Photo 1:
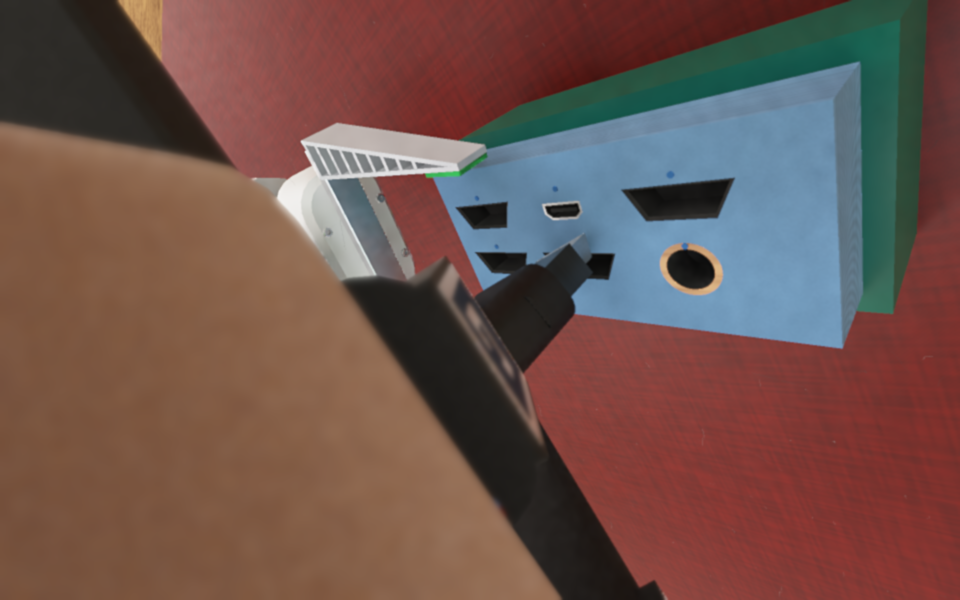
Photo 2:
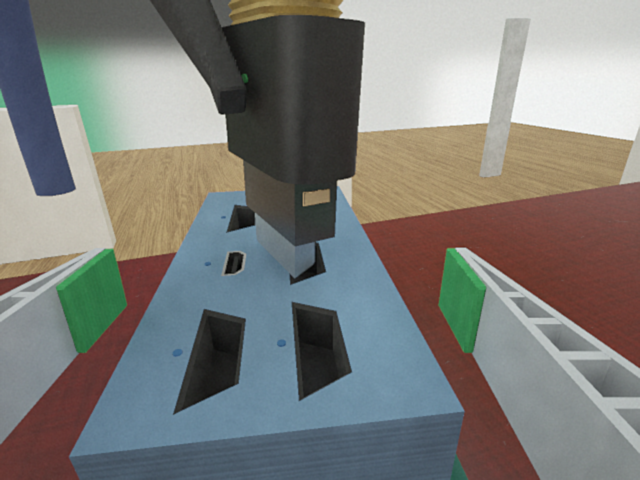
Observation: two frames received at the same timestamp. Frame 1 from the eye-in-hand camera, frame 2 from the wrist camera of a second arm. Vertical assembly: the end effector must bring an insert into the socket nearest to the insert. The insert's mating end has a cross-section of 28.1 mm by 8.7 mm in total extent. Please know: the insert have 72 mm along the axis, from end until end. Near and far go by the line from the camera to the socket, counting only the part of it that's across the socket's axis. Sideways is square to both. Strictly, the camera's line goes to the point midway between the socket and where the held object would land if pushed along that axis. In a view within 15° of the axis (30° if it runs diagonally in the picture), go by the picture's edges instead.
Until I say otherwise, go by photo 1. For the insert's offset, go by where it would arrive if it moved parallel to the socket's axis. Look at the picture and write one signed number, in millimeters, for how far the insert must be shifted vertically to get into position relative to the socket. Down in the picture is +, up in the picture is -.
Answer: +6 mm
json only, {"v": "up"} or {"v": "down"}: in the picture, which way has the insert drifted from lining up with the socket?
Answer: {"v": "up"}
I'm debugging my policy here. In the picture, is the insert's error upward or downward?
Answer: Upward
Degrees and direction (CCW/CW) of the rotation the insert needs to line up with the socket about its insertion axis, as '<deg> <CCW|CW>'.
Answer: 24 CW
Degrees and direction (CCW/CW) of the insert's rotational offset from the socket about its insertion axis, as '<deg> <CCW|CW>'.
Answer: 24 CCW
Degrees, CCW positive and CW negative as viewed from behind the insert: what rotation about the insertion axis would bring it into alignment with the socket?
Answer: -24°
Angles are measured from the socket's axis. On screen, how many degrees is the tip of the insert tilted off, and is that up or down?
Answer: 2°, up
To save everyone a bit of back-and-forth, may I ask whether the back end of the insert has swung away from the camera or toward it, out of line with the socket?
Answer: Away
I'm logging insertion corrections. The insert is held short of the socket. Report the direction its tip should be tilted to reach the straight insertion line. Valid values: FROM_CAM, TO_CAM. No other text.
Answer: FROM_CAM
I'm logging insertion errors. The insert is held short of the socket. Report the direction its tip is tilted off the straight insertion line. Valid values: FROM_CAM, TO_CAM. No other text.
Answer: TO_CAM
